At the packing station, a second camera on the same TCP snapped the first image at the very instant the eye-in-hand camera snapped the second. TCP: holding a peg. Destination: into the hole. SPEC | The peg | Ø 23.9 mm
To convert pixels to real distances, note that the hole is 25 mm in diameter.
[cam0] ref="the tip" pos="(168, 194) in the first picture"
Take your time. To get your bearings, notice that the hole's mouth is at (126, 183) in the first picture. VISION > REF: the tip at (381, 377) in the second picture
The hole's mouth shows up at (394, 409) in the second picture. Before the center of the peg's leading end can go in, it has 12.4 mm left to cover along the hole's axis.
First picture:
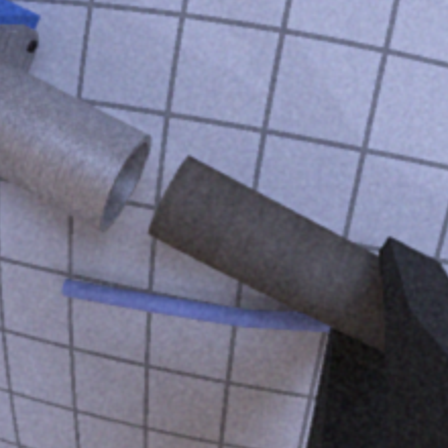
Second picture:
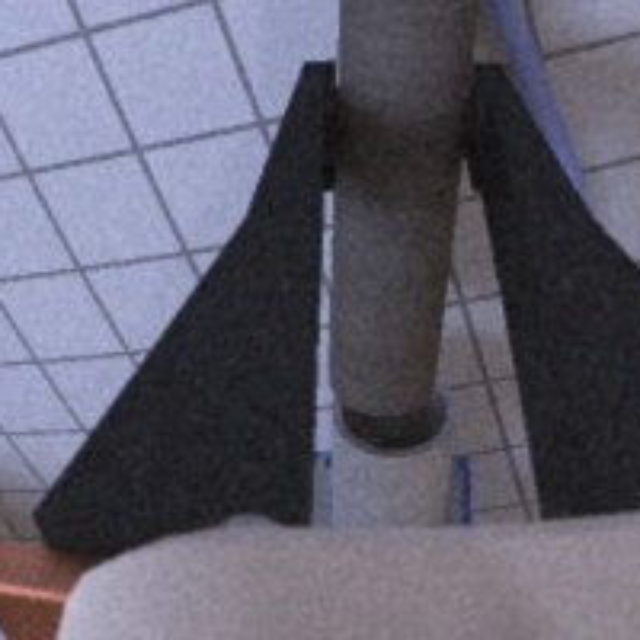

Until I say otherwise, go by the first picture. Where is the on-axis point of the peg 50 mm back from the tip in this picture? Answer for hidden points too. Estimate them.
(330, 278)

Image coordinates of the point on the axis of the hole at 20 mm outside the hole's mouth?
(189, 216)

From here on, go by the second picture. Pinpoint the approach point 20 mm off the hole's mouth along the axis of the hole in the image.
(397, 350)

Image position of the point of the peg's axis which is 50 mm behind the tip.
(395, 195)

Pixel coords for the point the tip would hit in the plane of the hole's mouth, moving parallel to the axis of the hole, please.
(380, 412)

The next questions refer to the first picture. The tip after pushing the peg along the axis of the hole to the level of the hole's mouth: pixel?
(129, 174)

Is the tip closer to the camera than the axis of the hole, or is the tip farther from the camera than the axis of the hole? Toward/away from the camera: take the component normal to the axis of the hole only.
Closer

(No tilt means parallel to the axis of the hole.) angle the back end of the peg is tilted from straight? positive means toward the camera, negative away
-2°

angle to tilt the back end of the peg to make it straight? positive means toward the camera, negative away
+2°

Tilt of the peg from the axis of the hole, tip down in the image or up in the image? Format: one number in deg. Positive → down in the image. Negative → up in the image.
-1
